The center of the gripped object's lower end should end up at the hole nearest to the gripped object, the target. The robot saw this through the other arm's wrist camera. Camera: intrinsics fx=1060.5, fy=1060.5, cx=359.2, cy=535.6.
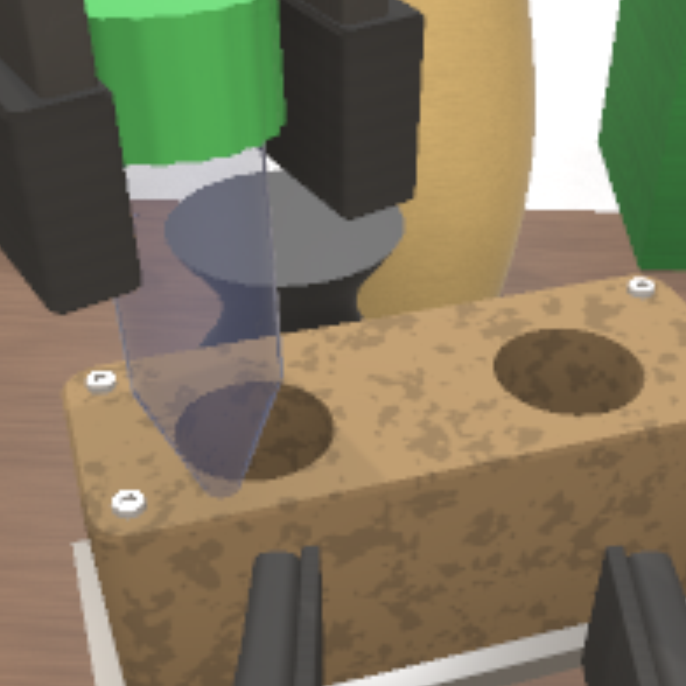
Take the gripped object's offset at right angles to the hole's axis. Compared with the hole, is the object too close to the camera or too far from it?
Too close
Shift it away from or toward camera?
Away
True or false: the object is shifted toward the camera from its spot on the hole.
True
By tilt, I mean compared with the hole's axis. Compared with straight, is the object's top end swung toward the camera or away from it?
The top end is swung away from the camera.
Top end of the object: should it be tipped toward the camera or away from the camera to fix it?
toward
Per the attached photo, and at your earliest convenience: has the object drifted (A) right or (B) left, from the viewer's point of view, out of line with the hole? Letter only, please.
B
